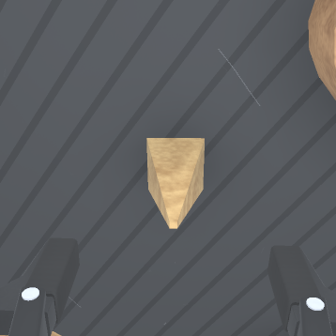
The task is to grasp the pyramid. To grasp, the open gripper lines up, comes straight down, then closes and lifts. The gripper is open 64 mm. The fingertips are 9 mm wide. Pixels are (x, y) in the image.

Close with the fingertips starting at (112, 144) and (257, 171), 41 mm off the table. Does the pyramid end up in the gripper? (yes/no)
no
